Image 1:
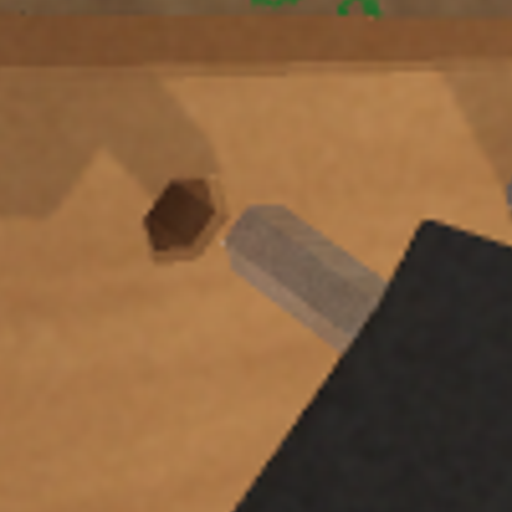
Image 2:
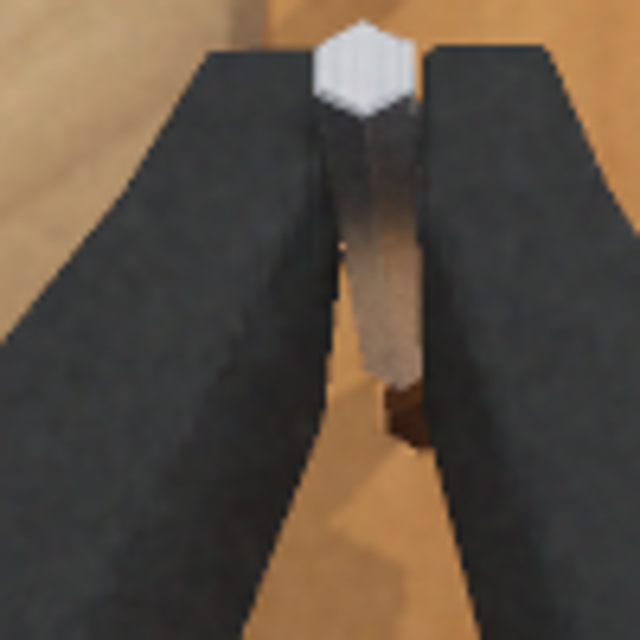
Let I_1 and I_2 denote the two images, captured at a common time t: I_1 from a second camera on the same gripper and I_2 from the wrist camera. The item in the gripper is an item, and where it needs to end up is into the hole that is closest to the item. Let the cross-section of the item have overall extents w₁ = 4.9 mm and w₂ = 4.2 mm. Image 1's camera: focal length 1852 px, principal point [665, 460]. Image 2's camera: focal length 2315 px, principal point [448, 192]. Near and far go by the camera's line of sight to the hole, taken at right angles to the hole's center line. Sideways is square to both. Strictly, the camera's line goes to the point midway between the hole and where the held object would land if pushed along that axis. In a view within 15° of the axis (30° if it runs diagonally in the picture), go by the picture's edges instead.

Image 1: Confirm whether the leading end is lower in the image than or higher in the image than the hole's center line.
Higher
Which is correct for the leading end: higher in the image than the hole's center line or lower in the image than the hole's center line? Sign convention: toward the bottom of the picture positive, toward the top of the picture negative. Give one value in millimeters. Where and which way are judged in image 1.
-1.7
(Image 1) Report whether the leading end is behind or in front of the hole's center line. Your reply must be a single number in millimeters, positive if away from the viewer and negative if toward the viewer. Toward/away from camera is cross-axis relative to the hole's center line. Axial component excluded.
0.8
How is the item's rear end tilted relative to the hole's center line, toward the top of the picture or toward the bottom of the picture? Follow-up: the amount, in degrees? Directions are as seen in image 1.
0°
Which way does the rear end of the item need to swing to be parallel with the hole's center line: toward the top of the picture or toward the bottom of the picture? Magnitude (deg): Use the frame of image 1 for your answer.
0°
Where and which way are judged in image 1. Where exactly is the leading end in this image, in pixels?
[253, 234]
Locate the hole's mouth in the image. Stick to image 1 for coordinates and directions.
[186, 219]
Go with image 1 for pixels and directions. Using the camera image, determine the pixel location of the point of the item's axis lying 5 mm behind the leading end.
[306, 274]
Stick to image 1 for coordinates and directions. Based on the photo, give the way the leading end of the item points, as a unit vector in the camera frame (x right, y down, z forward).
[-0.72, -0.52, 0.46]
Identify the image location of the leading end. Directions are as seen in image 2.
[401, 350]
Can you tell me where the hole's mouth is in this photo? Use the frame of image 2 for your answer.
[422, 404]
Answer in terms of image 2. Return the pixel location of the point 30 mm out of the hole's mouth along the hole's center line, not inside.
[396, 163]
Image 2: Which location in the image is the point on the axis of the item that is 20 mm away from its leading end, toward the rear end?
[379, 190]
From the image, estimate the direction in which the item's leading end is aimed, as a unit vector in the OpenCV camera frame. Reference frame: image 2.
[0.03, 0.45, 0.89]
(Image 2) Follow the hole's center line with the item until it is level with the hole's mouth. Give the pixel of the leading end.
[405, 378]
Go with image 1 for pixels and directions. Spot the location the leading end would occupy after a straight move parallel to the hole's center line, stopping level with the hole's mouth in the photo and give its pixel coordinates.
[211, 203]
